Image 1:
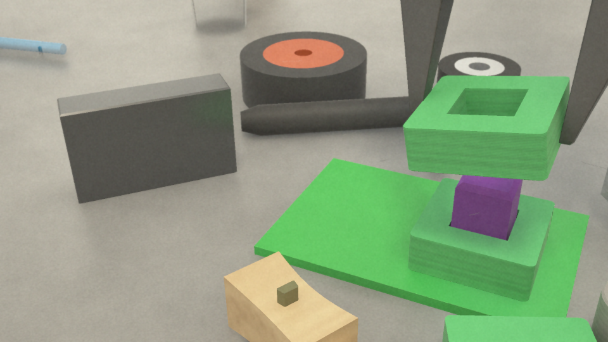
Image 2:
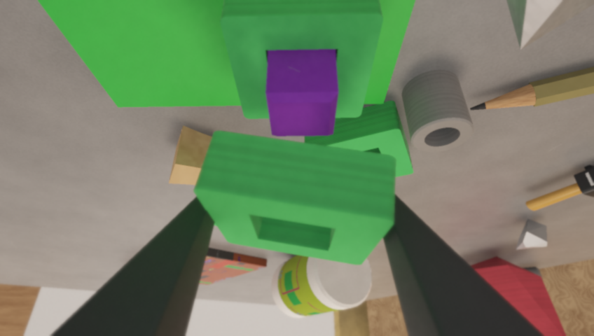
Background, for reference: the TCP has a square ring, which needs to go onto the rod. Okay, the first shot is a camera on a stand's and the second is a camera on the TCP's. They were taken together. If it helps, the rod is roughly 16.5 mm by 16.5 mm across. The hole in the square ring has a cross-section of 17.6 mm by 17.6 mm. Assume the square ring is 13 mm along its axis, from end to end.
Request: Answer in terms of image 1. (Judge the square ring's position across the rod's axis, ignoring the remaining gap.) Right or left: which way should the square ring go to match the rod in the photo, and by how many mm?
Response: Right, 1 mm
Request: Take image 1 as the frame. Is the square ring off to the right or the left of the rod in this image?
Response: The left
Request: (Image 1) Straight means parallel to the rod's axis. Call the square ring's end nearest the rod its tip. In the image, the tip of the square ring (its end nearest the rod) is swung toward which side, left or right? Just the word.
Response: right
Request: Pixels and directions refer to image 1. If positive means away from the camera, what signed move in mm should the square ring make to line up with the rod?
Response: +6 mm
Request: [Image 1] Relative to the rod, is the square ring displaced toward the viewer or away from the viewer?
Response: Toward the viewer
